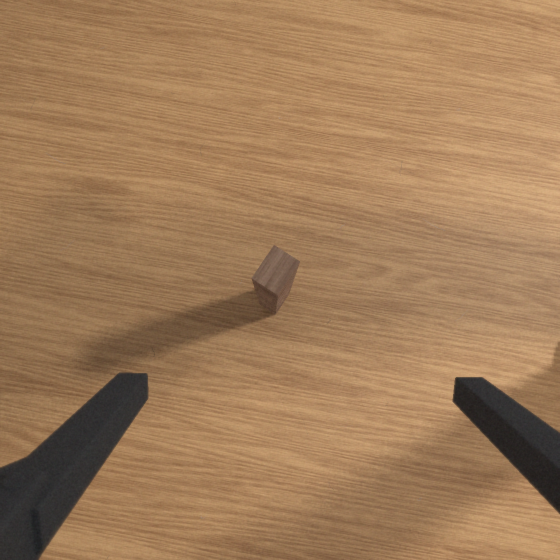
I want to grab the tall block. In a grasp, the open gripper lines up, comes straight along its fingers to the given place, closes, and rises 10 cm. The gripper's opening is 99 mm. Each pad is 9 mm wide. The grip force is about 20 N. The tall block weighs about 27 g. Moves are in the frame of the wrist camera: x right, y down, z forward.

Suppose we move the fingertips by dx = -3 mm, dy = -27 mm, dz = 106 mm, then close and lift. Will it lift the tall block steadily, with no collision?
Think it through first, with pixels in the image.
Open fingertips: [206, 292] and [368, 294]
Their height above the table: 95 mm
Way in: clear.
The fingers overlap it by 29 mm from their tips.
Width at the pads: 19 mm
Once gripped, the pads press on it about 15° from head-on.
Weight: about 27 g
Center of mass: [274, 288]
The pads can hold that.
Answer: Yes

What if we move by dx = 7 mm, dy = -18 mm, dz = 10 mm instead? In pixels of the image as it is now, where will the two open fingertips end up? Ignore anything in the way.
[178, 327] and [459, 331]

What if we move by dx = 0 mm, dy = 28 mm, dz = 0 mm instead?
[148, 472] and [453, 474]

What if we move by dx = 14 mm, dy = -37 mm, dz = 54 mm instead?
[219, 273] and [429, 277]
